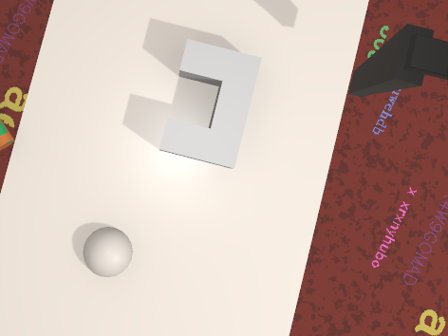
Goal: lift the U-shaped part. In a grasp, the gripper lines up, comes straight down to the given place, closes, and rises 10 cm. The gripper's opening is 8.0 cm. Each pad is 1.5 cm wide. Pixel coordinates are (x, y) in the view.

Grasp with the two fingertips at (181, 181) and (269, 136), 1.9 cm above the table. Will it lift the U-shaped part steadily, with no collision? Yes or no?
No
